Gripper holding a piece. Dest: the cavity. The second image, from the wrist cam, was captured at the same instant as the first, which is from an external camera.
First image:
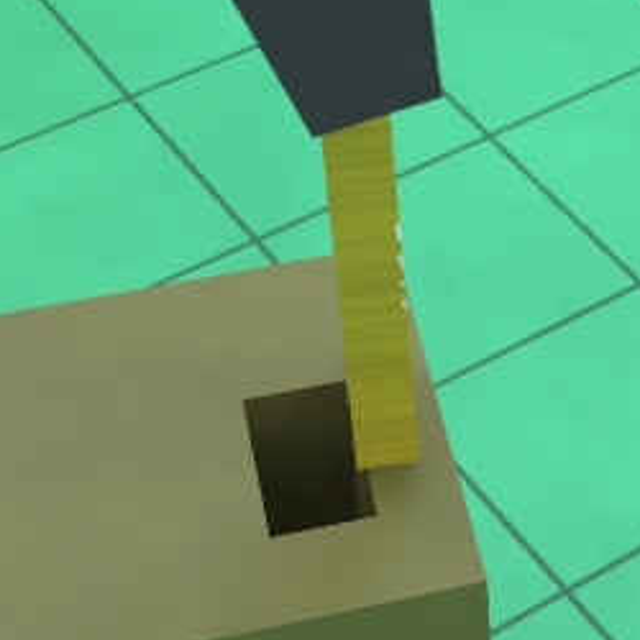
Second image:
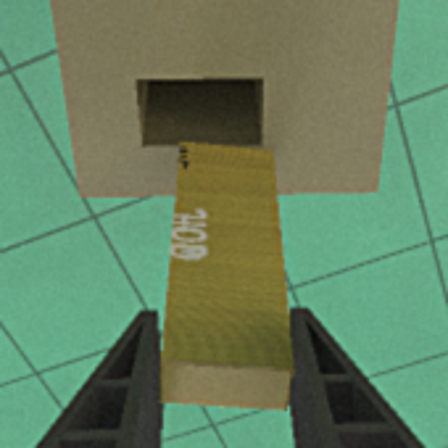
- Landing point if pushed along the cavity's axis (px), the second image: (225, 162)
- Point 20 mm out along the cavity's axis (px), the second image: (201, 158)
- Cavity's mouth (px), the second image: (201, 113)
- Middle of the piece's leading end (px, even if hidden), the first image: (383, 413)

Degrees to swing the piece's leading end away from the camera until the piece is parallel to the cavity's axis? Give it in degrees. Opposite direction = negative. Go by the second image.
-1

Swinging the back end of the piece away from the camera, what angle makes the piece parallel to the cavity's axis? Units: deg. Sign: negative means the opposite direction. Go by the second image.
1

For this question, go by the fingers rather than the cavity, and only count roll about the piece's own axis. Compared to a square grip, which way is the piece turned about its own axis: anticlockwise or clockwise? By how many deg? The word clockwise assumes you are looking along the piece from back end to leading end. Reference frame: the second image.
Clockwise, 6 degrees

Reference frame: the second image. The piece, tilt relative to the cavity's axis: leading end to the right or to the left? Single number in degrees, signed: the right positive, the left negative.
1
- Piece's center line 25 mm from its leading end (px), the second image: (225, 223)
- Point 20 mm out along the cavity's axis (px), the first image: (297, 348)
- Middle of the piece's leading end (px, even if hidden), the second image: (225, 163)
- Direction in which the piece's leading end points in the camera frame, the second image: [-0.03, -0.67, 0.74]
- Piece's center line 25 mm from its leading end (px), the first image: (370, 280)
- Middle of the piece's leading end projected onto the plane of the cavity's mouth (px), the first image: (383, 415)

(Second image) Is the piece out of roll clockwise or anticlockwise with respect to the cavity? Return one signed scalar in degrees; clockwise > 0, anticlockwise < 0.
6

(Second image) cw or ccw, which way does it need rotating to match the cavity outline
ccw

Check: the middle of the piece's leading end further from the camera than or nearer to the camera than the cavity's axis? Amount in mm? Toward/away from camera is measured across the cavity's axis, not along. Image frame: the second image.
Further, 10.8 mm
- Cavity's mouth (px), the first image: (308, 456)
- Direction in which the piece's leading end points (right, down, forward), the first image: [-0.03, 0.79, 0.61]
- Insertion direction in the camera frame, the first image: [-0.04, 0.81, 0.59]
